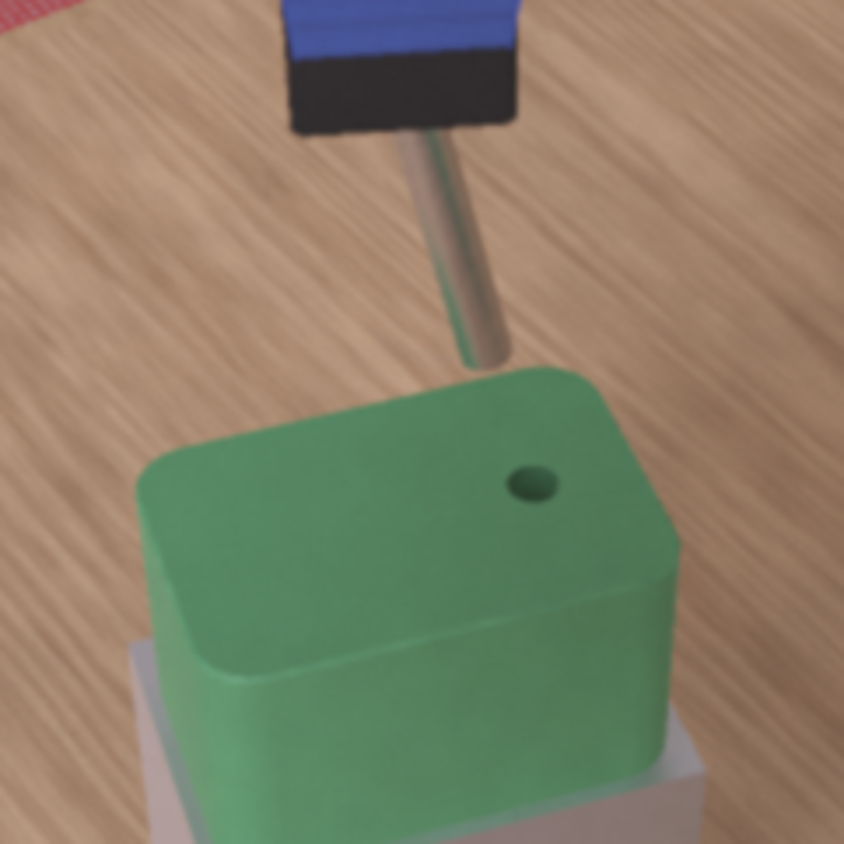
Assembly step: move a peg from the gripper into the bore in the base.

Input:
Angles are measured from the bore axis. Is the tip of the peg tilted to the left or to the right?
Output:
The tip is tilted to the right.
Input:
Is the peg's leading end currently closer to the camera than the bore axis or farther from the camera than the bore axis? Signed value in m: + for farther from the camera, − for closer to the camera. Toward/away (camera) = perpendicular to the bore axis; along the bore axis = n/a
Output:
-0.0047
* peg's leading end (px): (486, 352)
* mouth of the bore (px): (533, 483)
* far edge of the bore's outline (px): (533, 465)
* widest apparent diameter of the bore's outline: 54 px
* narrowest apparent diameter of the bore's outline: 38 px
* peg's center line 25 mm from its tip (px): (428, 157)
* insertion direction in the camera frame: [0.01, 0.70, 0.71]
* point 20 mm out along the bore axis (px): (535, 340)
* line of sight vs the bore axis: 46°
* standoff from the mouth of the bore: 0.0225 m
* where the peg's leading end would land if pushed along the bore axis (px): (486, 515)
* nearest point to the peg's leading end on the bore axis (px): (536, 321)
